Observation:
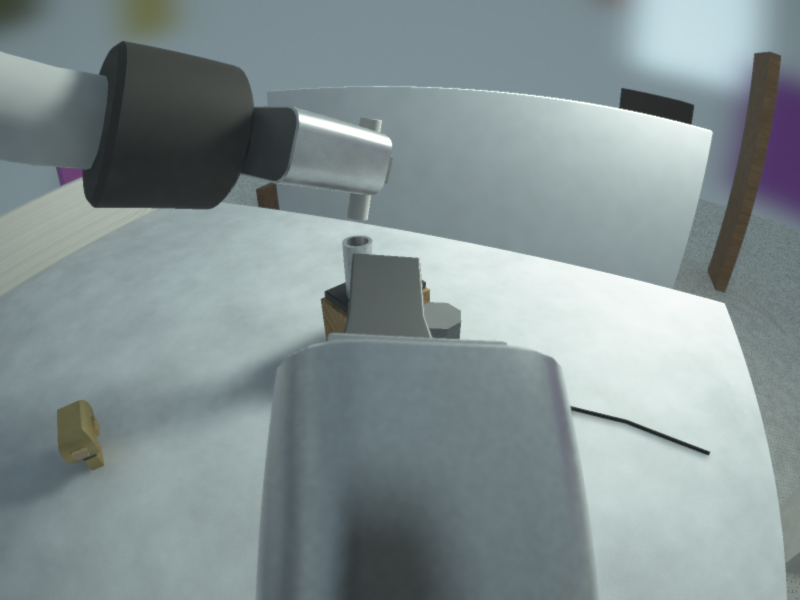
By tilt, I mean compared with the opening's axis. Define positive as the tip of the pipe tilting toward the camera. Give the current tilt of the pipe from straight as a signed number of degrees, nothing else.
9.6
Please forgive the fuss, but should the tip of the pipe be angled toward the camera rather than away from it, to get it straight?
No
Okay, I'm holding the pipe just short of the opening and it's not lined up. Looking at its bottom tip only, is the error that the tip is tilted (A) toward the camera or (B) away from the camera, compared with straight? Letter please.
A
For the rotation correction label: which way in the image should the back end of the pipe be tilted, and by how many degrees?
Left, 10.5°
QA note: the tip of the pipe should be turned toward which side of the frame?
Right
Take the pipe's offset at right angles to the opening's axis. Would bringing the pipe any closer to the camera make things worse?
No
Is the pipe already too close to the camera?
No
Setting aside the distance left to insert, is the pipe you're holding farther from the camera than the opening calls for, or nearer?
Farther
